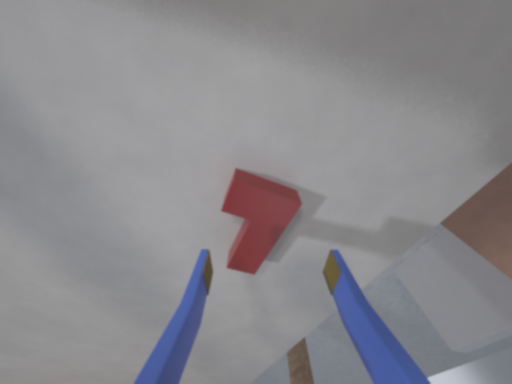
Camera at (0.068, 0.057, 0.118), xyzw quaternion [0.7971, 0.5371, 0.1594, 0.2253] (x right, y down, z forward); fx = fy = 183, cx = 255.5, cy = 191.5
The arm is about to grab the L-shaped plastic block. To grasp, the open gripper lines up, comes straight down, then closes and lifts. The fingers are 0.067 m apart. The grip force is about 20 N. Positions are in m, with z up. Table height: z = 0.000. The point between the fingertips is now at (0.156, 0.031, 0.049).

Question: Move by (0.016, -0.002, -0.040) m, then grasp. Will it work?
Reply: Yes.
